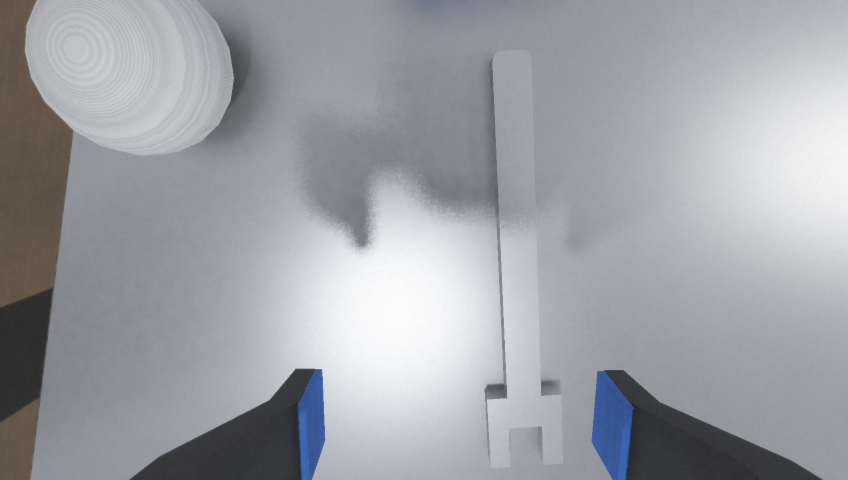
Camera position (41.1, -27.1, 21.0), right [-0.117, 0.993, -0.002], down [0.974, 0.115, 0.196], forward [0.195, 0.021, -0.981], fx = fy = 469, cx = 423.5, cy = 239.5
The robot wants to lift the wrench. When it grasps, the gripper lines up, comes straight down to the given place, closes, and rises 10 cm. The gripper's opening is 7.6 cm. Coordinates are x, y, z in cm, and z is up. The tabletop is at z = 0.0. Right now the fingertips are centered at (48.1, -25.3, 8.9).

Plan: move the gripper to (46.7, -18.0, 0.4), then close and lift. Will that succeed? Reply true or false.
false
